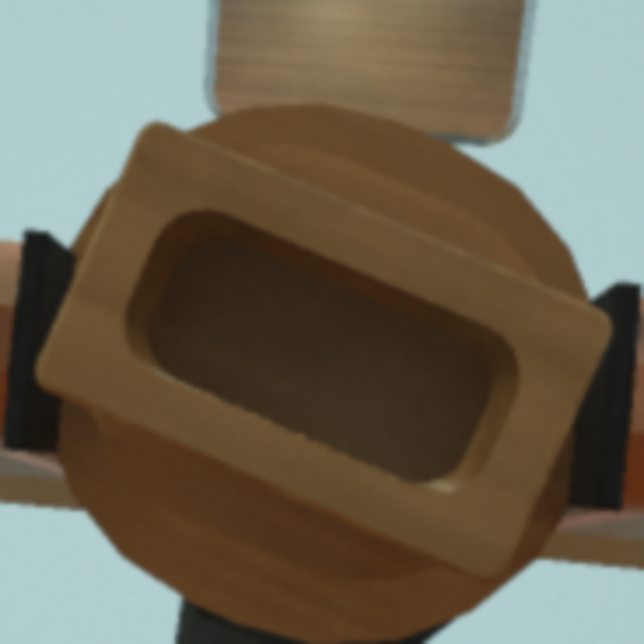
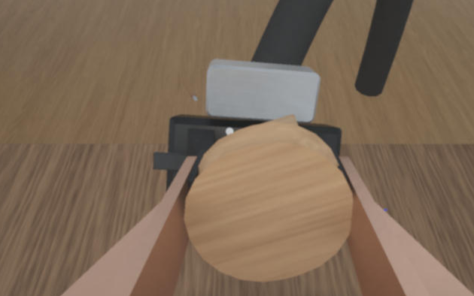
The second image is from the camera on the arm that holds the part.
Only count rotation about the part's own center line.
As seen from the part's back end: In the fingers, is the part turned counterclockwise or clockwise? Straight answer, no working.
Counterclockwise
